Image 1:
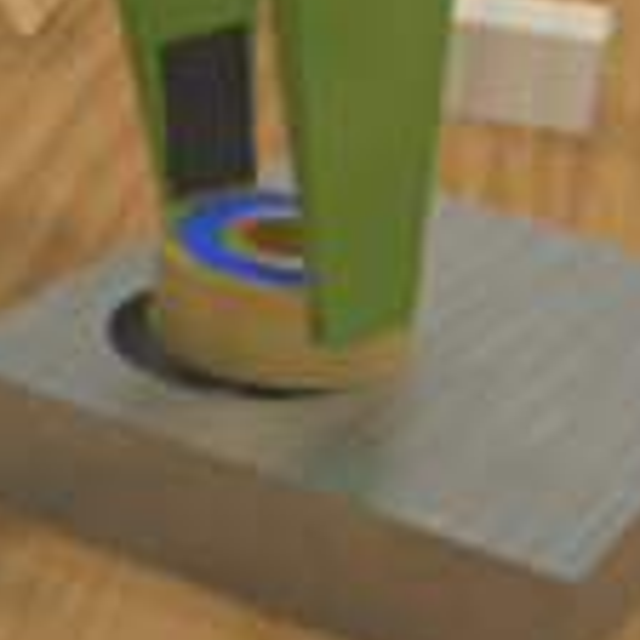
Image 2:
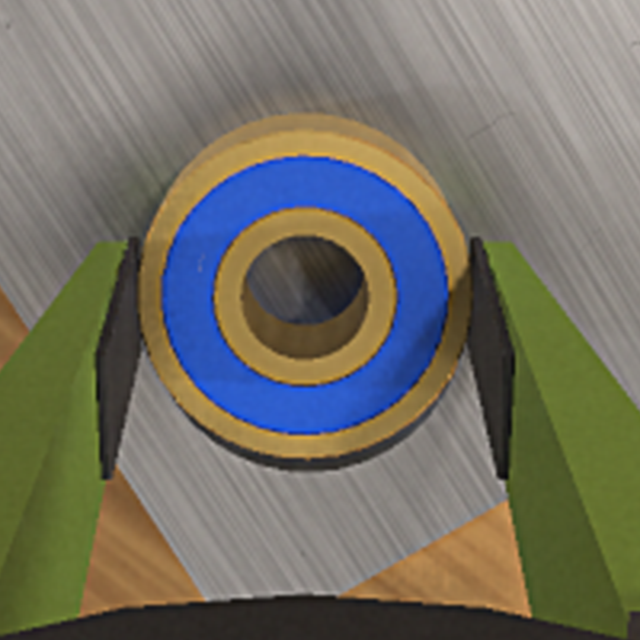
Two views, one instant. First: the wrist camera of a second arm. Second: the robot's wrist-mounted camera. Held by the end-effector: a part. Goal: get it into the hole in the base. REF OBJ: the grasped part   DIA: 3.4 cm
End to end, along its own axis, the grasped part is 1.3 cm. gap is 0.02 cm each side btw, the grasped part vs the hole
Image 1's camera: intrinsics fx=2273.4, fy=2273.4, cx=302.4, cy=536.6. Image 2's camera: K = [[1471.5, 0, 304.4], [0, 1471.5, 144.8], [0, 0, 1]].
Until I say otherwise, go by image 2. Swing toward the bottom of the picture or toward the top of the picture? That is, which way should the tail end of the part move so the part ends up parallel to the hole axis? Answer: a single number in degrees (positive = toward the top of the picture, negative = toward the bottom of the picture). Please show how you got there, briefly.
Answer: Leading end at (305, 267)
10 mm back along its center line: (304, 291)
If it were straight, that would be at (305, 290)
The difference has a component of 0.6 px toward the bottom of the picture
At about 9.54 px/mm, that's 0.6 / 9.54 = 0.1 mm
Its tail end leans asin(0.1 / 10) = 1° that way, so its leading end points toward the top of the picture
=> 1

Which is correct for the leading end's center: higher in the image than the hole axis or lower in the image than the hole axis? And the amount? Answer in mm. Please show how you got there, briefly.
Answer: Leading end at (305, 267), hole at (307, 322)
Gap along the axis ≈ 0.3 mm
Pushed straight in, it lands at (305, 267)
Its miss has a component of 55.4 px toward the top of the picture
Scale that way ≈ 8.91 px/mm
Offset = 55.4 / 8.91 = 6.2 mm
=> Higher, 6.2 mm
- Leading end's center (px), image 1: (281, 327)
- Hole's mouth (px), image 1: (240, 337)
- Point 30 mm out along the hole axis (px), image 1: (264, 112)
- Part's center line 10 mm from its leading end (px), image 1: (289, 256)
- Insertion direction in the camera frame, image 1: [-0.11, 0.86, 0.50]
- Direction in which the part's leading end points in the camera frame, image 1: [-0.10, 0.86, 0.51]
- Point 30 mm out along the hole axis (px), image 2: (308, 412)
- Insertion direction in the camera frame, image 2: [0.00, -0.15, 0.99]
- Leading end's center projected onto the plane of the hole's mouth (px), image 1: (281, 329)
